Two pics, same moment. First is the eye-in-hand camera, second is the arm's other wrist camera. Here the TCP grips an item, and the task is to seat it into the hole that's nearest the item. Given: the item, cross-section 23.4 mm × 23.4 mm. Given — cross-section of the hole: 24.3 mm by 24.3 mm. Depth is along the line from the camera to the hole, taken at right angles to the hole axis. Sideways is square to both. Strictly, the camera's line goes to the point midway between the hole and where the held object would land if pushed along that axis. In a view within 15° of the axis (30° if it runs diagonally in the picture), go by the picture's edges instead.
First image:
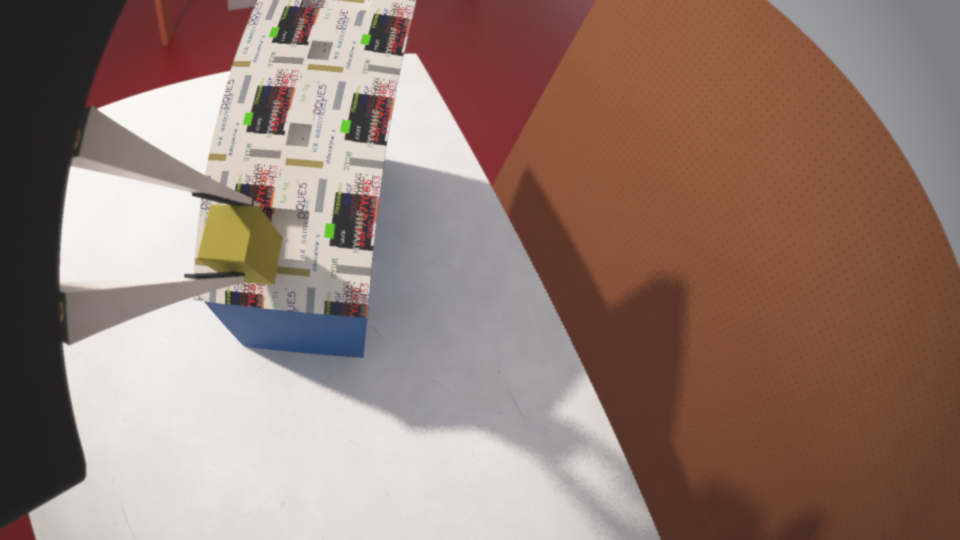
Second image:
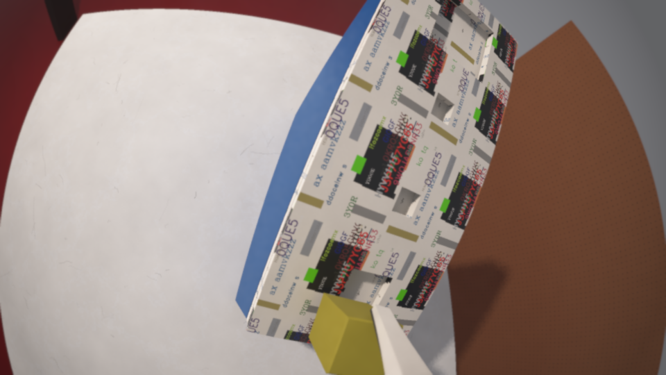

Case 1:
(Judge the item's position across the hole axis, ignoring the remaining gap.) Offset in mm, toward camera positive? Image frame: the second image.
-1 mm
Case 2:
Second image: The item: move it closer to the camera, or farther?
Closer
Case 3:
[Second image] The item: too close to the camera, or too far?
Too far
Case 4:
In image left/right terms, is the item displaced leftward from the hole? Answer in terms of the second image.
Yes
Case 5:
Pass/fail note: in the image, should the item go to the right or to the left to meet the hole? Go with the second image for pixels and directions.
To the right
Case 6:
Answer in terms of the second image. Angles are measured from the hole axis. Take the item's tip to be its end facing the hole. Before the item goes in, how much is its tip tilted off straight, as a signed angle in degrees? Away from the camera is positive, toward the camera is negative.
+17°
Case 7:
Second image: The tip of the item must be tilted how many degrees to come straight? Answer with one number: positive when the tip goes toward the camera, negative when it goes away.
+17°
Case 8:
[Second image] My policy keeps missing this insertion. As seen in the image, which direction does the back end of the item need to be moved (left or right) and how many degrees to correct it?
Left, 9 degrees
